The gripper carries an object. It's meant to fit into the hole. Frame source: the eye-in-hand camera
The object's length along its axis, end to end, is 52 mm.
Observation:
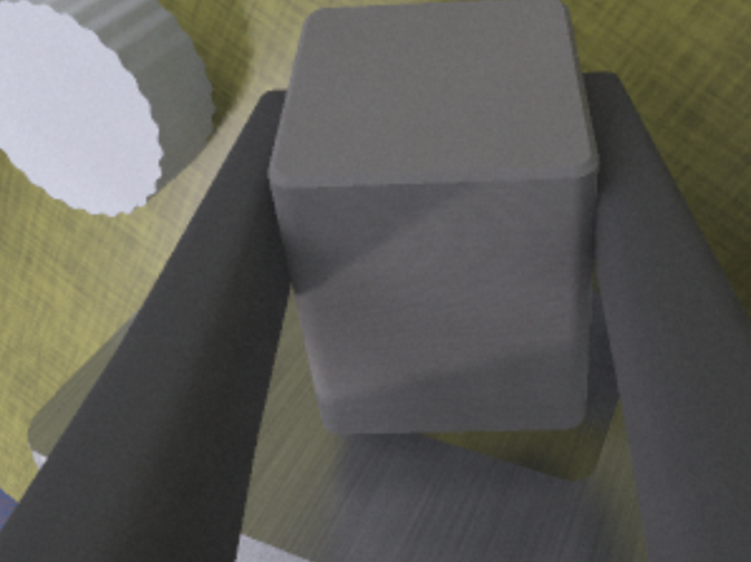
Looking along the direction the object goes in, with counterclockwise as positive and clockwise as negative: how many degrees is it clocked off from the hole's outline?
22°
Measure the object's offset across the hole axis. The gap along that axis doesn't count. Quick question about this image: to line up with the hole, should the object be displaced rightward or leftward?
It should be displaced rightward.
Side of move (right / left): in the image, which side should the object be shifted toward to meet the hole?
Right
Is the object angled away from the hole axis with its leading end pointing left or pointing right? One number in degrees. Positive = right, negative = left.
0
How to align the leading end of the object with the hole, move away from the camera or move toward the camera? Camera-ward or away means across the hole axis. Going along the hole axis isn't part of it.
Away
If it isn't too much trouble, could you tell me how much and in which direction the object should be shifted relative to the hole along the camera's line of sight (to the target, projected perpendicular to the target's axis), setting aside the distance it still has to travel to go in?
1.5 mm away from the camera
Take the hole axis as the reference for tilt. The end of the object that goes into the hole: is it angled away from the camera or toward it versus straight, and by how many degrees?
Away from the camera, 7°
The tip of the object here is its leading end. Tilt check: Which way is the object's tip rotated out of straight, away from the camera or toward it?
The tip is rotated 7° away from the camera.
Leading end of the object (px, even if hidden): (452, 327)
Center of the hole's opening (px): (505, 354)
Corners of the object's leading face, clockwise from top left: (349, 246), (557, 239), (581, 426), (326, 432)
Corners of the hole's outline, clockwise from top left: (442, 256), (650, 304), (589, 487), (343, 410)
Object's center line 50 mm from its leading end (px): (434, 88)
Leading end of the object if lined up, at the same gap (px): (503, 318)
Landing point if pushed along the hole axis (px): (455, 363)
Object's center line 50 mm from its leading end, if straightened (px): (432, 63)
